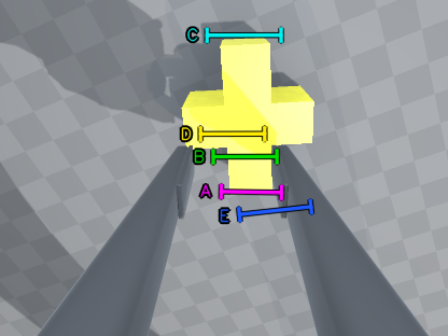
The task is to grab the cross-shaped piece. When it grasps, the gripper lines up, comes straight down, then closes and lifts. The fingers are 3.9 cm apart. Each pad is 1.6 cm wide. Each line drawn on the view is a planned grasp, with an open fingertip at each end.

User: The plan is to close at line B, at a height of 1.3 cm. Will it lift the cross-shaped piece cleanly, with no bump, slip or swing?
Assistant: Yes
